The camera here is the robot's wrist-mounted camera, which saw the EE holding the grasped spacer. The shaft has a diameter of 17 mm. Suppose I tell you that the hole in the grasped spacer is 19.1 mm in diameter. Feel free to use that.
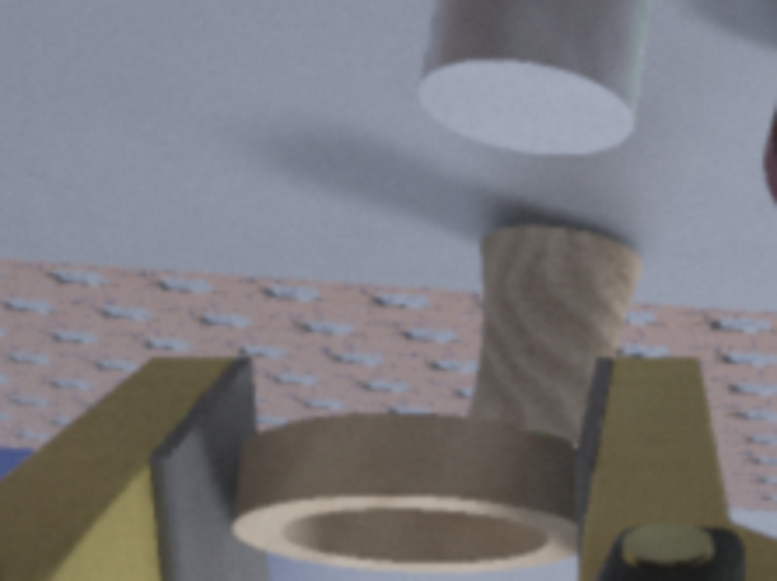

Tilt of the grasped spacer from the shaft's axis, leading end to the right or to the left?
Left

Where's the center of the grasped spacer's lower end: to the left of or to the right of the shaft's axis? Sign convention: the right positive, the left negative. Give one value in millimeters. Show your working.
Leading end at (421, 460), shaft at (526, 110)
Gap along the axis ≈ 28.5 mm
Pushed straight on, it lands at (479, 108)
Its miss has a component of 46.5 px to the left
Scale that way ≈ 12.83 px/mm
Offset = 46.5 / 12.83 = 3.6 mm
Answer: -3.6

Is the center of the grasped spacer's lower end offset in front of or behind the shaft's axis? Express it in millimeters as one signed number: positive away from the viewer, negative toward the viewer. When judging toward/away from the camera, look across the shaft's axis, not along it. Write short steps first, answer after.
Leading end at (421, 460), shaft at (526, 110)
Gap along the axis ≈ 28.5 mm
Pushed straight on, it lands at (479, 108)
Its miss has a component of 6.2 px away from the viewer
Scale that way ≈ 5.14 px/mm
Offset = 6.2 / 5.14 = 1.2 mm
Answer: 1.2
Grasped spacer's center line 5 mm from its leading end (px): (416, 527)
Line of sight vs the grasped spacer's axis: 75°
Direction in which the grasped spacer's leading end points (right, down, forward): [0.00, -0.93, 0.36]
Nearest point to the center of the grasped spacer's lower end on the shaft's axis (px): (471, 464)
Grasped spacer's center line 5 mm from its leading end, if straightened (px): (410, 527)
